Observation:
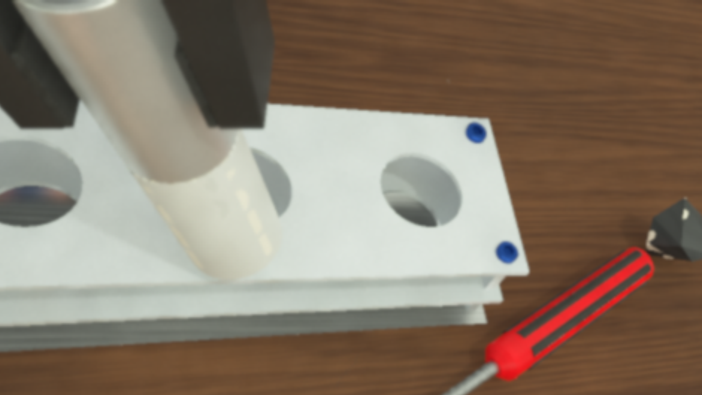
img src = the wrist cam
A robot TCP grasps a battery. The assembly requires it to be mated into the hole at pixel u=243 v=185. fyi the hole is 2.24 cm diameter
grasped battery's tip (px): [235, 238]
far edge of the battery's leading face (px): [241, 198]
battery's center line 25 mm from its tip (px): [196, 167]
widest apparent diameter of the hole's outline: 101 px
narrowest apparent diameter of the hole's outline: 79 px
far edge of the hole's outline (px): [250, 146]
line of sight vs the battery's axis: 36°
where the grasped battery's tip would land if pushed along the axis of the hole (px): [233, 249]
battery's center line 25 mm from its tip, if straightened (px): [246, 171]
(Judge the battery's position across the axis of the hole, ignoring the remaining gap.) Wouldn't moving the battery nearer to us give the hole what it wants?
No
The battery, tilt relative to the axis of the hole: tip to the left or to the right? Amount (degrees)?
21° right
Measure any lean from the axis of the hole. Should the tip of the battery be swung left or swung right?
It should be swung left.
